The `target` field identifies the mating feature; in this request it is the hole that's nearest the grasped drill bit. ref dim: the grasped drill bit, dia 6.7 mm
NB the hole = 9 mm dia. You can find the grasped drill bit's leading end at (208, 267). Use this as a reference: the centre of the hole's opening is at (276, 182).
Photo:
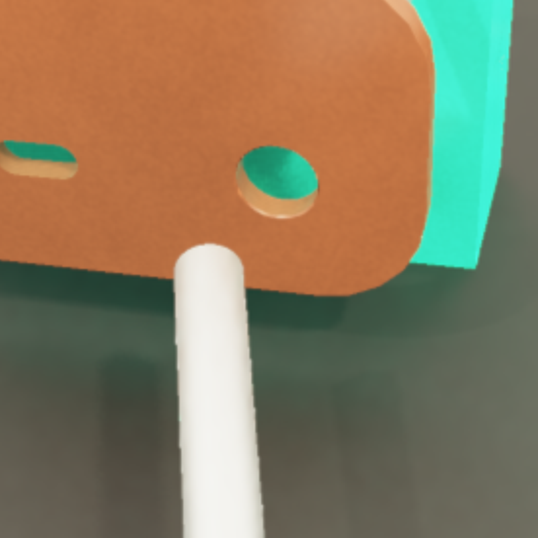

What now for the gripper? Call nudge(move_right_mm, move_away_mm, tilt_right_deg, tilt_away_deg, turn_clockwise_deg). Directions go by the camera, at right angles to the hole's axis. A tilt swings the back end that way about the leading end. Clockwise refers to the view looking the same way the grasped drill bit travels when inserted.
nudge(3.3, 2.4, -16, 6, 0)

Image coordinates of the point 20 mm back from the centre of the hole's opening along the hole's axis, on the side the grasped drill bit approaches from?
(229, 306)

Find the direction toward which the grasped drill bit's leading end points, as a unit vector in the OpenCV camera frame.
[-0.03, -0.77, 0.64]

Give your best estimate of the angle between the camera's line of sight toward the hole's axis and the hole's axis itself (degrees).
39

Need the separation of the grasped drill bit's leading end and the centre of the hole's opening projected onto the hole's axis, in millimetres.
19

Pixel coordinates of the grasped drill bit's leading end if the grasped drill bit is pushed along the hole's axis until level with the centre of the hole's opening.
(253, 154)

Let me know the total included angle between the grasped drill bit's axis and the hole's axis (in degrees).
17
